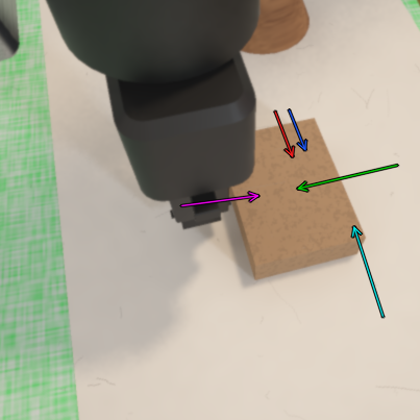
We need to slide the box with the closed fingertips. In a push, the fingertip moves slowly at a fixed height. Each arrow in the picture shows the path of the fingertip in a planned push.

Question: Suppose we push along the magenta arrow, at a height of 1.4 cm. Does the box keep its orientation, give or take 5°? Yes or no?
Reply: Yes
